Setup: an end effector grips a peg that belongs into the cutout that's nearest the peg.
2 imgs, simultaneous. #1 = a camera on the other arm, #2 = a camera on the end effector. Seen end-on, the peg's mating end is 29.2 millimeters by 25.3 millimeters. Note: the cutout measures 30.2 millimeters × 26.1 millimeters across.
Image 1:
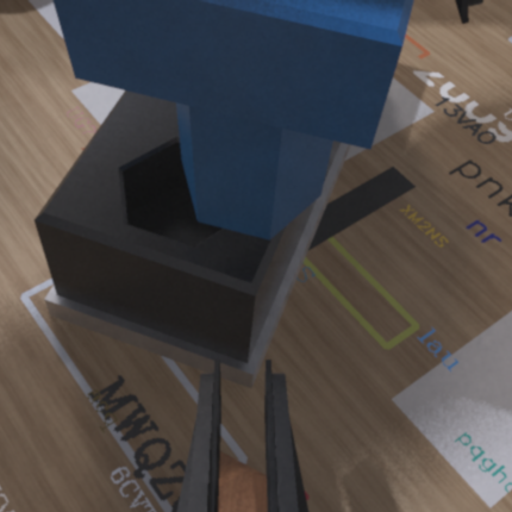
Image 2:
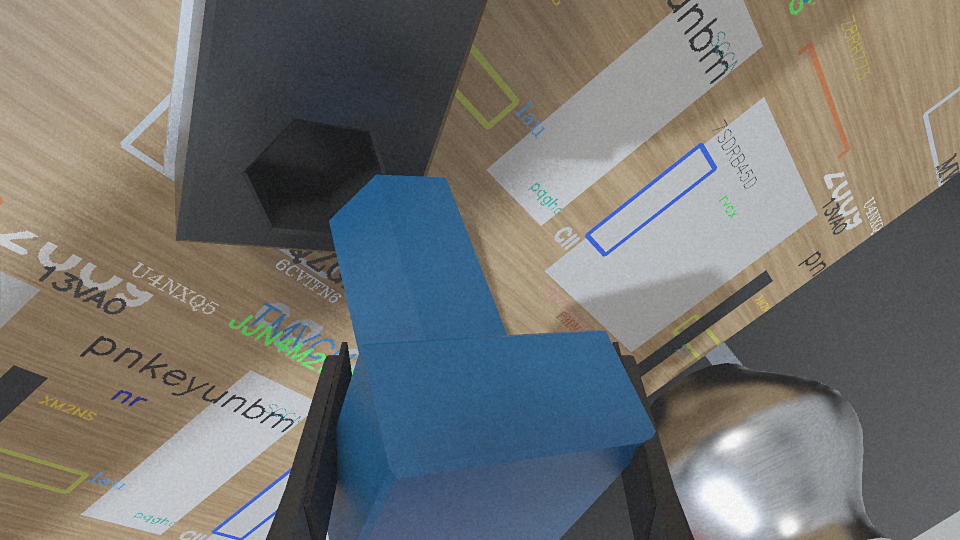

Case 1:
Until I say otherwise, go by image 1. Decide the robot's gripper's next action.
Swing the peg's tail end 9 degrees farther from the camera, pivoting on its leading end. Twist it 5 degrees clockwise, as seen from its tail end. Move the peg 14 mm left and 6 mm farther from the camera. Then slide it straight in.
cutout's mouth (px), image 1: (184, 189)
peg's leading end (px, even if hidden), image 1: (250, 181)
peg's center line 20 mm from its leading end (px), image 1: (253, 119)
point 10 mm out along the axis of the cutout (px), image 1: (184, 156)
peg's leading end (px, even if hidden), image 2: (396, 217)
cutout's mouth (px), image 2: (320, 183)
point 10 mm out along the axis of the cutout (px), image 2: (328, 209)
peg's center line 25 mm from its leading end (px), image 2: (425, 309)
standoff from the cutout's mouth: 9 mm
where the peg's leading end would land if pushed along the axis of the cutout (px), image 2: (386, 192)
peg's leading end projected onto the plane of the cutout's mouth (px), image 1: (248, 211)
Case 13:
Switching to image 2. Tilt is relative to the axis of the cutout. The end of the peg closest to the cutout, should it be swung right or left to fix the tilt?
It should be swung left.
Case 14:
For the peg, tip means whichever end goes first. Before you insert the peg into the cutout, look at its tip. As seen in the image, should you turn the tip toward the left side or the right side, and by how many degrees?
The left side, 3 degrees
